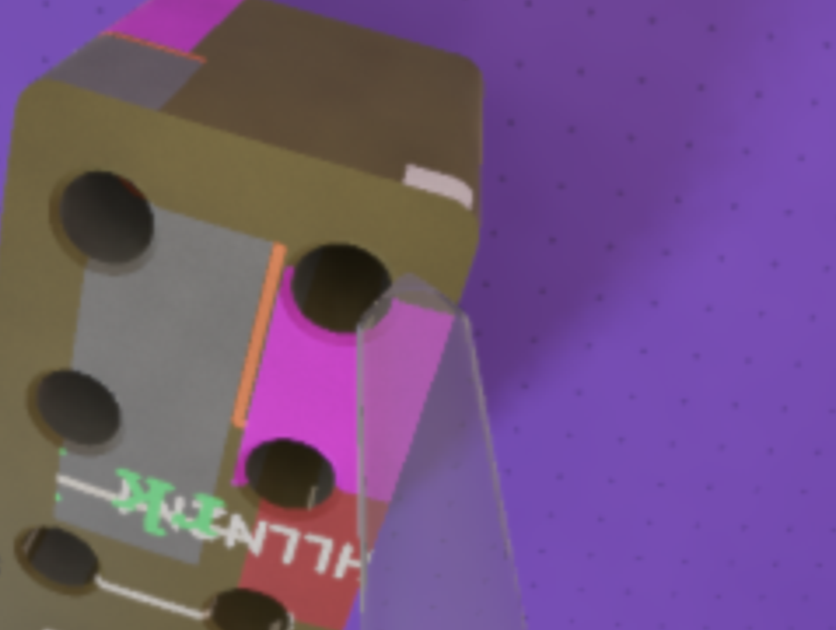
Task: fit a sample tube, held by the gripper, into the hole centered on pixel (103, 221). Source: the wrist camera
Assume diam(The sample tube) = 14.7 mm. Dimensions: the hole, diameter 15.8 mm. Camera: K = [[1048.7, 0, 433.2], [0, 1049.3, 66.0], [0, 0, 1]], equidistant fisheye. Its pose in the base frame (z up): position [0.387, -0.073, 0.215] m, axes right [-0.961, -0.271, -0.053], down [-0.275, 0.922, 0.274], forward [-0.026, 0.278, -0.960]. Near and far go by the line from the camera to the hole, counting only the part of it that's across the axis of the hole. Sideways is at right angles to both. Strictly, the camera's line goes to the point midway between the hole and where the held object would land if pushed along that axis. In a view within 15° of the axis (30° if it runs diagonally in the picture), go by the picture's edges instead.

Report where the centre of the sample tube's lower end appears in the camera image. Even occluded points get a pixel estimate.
(408, 284)

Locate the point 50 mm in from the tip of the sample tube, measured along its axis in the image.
(435, 548)

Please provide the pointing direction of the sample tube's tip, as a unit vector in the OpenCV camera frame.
[-0.07, -0.34, 0.94]

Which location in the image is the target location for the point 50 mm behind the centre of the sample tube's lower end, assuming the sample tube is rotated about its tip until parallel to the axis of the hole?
(370, 523)

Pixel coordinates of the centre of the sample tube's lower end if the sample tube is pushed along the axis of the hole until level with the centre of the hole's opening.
(414, 249)

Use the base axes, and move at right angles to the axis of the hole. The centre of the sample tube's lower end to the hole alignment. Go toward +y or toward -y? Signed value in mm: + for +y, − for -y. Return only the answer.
10.6

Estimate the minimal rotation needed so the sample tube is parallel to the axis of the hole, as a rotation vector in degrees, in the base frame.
[2, 8, 0]

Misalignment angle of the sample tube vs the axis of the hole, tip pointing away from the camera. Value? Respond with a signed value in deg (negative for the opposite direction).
0

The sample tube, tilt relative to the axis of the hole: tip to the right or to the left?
left

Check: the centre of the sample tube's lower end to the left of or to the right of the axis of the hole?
right

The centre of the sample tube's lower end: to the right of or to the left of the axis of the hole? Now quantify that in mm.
right, 43.7 mm

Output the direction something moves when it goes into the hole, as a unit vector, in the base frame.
[0.00, 0.00, -1.00]
